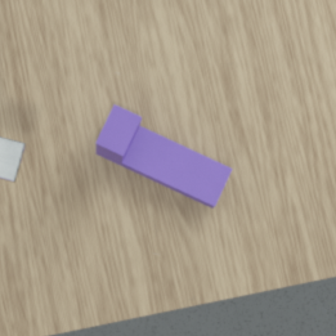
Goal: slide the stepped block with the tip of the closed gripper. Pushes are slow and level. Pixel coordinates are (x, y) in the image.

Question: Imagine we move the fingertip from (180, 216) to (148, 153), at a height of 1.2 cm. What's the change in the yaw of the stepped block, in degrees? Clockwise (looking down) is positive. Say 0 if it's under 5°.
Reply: -11
